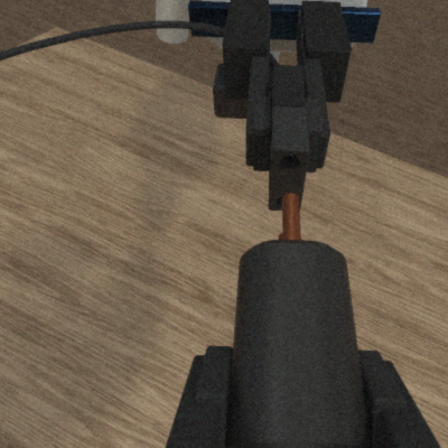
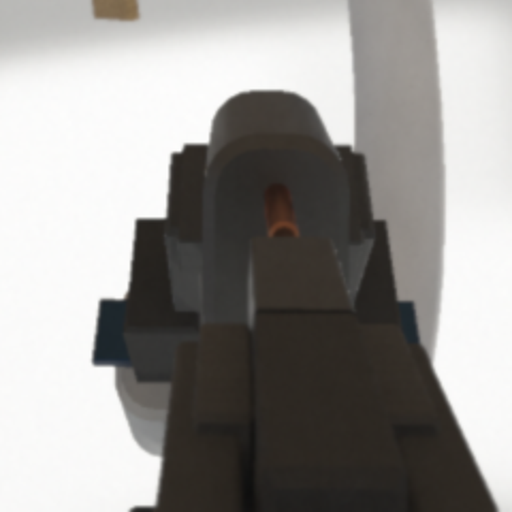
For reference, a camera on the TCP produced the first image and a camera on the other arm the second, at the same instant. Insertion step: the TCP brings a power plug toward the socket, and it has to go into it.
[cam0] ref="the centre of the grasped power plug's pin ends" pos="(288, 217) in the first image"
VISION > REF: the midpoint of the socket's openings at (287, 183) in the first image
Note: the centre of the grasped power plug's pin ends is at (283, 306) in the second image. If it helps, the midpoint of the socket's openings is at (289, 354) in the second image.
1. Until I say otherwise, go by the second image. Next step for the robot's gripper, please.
It's lined up and straight, so guide it straight in.

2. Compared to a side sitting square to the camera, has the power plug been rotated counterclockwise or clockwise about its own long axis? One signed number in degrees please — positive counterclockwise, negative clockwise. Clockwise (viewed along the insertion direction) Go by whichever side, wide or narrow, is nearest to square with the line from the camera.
8.2
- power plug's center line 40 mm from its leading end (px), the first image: (291, 383)
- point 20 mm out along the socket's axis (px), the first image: (288, 244)
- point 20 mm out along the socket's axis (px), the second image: (279, 278)
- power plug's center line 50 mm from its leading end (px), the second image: (267, 183)
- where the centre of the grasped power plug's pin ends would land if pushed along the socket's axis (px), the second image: (289, 354)
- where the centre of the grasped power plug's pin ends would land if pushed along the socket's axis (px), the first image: (287, 183)

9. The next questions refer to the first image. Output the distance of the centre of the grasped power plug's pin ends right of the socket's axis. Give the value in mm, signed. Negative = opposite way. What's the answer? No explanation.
0.0
